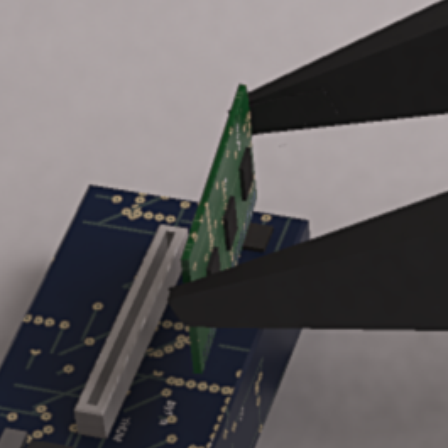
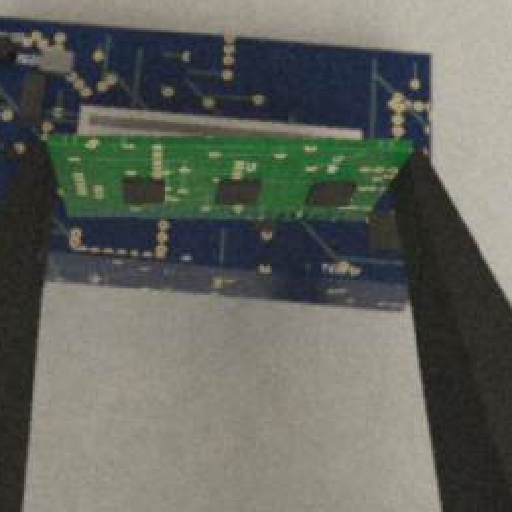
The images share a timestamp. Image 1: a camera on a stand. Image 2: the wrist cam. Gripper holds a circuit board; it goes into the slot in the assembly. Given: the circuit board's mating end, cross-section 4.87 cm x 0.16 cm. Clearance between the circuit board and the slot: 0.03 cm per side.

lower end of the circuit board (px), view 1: [226, 283]
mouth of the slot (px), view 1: [132, 315]
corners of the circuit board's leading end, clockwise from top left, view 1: [249, 199], [256, 200], [202, 372], [194, 372]
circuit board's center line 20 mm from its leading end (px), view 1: [218, 209]
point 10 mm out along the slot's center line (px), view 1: [127, 280]
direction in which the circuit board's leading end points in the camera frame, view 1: [0.04, 0.74, 0.67]
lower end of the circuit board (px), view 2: [216, 213]
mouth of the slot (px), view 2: [220, 131]
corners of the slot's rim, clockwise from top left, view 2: [89, 114], [351, 137], [351, 148], [88, 125]
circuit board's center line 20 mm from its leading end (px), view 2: [224, 170]
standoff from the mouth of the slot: 13.7 mm
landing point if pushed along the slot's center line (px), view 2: [212, 237]
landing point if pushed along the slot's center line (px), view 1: [231, 332]
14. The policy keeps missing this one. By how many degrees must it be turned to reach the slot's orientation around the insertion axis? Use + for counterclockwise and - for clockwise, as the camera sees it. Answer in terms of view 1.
-4.6°
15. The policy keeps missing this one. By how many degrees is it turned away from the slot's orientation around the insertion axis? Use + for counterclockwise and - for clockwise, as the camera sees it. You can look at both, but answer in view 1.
4.6°
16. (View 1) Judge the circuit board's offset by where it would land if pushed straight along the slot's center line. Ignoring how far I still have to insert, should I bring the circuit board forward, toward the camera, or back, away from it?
I should bring it back.
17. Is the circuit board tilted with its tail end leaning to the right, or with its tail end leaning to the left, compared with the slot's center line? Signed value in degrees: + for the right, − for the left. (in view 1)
0.0
